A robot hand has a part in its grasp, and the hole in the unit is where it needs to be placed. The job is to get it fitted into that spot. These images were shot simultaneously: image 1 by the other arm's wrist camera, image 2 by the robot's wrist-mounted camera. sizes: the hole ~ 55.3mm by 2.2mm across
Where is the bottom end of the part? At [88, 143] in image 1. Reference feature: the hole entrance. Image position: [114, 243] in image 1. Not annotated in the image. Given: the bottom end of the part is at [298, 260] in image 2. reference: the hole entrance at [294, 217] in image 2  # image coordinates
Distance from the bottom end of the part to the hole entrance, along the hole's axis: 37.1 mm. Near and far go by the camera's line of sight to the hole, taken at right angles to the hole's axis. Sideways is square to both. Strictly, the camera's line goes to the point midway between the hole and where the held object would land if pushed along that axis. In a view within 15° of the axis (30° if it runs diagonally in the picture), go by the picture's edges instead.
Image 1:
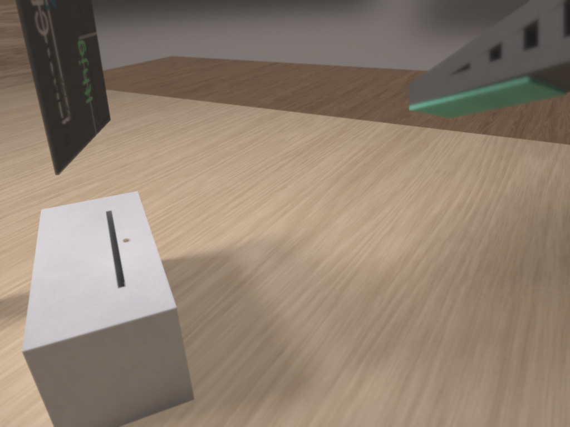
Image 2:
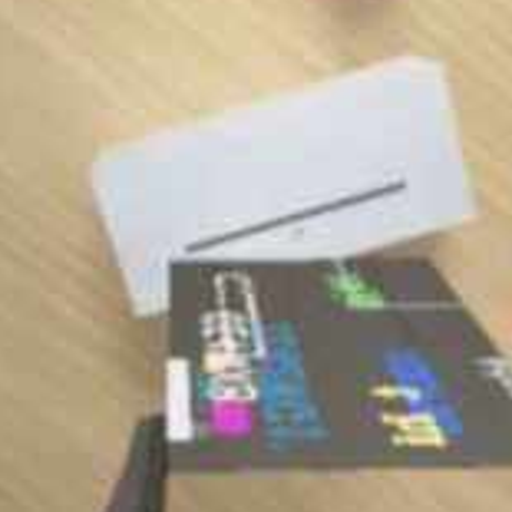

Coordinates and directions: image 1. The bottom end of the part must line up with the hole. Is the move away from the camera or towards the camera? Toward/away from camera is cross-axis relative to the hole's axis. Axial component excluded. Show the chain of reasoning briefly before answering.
Image 1: tip at [88, 143], hole at [114, 243]
Image 2: tip at [298, 260], hole at [294, 217]
Let g be the gap along the axis, d the offset away from image 1's camera, and s the offset to the right in image 1
s ≈ -0.1 mm
In image 1 it looks 31.3 mm out along the axis: 0.88 g + 0.47 d = 31.3
In image 2 it looks -2.8 mm across the axis (right is positive): 0.99 d - 0.11 s = -2.8
Solving: g = 37.1 mm, d = -2.8 mm
So: Away

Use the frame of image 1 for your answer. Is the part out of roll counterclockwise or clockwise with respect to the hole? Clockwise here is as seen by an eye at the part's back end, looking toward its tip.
Clockwise
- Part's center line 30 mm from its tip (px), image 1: [68, 36]
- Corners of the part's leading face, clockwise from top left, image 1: [107, 121], [109, 121], [61, 173], [57, 173]
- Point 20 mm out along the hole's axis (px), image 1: [100, 190]
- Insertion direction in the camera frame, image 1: [0.04, 0.89, 0.46]
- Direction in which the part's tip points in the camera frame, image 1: [-0.01, 0.90, 0.44]
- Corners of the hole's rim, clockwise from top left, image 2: [184, 245], [403, 180], [405, 189], [187, 254]
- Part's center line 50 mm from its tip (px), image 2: [335, 356]
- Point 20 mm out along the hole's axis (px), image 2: [303, 237]
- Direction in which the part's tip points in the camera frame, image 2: [-0.03, -0.36, 0.93]
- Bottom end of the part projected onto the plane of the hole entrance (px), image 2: [283, 221]
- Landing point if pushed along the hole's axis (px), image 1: [114, 247]
